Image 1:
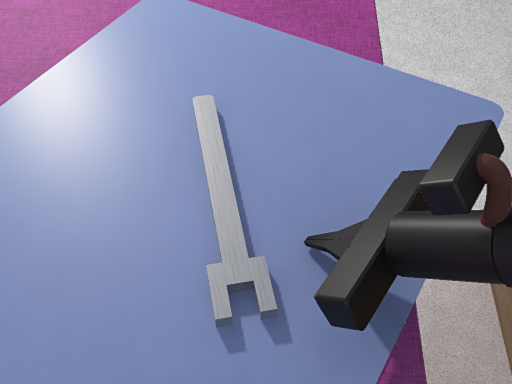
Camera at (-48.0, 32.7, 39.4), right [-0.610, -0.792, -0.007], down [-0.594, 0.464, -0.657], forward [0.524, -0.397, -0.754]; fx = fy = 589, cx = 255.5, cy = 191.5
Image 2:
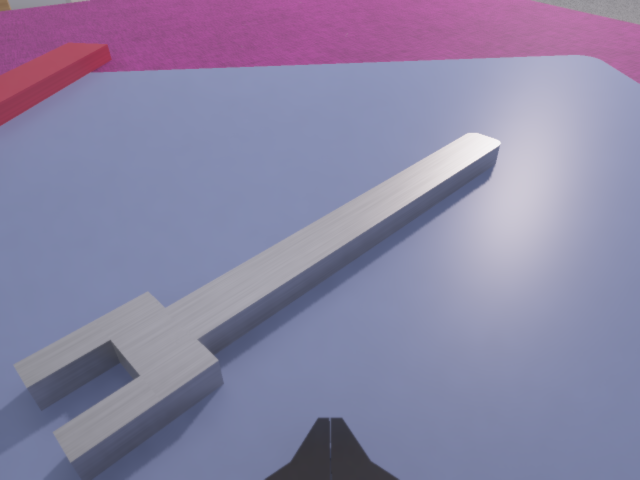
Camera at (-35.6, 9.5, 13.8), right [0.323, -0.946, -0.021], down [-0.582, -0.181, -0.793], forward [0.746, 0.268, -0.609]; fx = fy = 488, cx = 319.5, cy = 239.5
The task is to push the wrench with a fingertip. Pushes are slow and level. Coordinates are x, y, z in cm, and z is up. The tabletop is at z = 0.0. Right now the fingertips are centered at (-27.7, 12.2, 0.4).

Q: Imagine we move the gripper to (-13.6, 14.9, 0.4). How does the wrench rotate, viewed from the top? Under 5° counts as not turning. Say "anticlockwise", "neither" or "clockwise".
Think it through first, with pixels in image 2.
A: The push goes from (330, 422) to (361, 181).
In image 2, it goes mostly up.
The center of mass is at (316, 252).
The push's line passes right of the center of mass.
Pushing up, right of the center of mass, turns it counterclockwise.
Answer: anticlockwise

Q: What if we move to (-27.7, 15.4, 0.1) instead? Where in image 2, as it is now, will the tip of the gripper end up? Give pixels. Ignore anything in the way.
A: (236, 401)

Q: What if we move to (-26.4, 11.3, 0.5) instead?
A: (367, 394)

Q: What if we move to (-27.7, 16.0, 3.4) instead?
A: (202, 325)

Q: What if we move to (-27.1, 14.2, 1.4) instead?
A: (273, 371)
